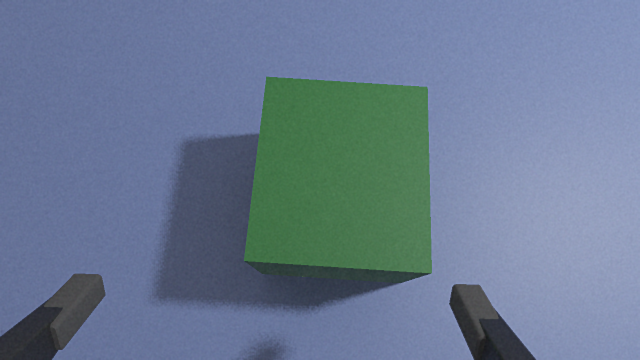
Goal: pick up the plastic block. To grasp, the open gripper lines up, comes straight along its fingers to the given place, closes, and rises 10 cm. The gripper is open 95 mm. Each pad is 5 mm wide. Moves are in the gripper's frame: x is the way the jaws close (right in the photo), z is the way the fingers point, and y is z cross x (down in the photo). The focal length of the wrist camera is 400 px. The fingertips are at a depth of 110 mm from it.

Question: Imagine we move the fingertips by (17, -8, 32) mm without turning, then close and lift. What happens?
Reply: It's held firmly, and lifts cleanly.

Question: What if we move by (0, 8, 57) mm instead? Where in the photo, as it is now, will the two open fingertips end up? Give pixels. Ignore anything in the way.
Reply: (178, 215) and (407, 221)

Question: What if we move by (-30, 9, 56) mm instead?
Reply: (103, 217) and (333, 224)

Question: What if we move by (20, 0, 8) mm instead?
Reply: (186, 270) and (510, 279)

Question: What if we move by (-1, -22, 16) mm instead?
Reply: (114, 188) and (440, 198)

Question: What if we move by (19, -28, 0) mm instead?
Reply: (160, 192) and (541, 203)
